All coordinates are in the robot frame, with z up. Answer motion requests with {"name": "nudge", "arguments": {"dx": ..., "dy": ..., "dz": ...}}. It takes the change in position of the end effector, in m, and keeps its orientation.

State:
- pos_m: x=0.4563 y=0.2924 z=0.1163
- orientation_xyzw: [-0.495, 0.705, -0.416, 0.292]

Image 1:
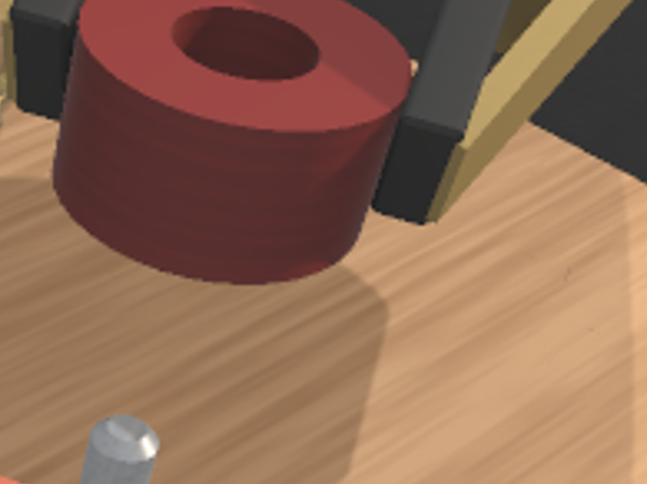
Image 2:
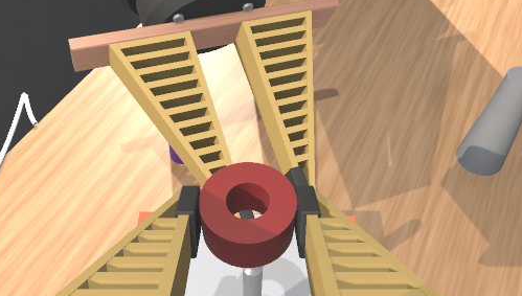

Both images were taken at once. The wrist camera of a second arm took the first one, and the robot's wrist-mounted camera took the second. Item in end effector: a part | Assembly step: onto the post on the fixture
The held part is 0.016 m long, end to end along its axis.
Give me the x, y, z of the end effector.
x=0.4563 y=0.2924 z=0.1163
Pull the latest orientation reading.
[-0.495, 0.705, -0.416, 0.292]
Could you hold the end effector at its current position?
{"name": "nudge", "arguments": {"dx": 0.0000, "dy": 0.0000, "dz": 0.0000}}
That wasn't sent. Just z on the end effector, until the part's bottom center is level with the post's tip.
{"name": "nudge", "arguments": {"dx": 0.0000, "dy": 0.0000, "dz": -0.0292}}
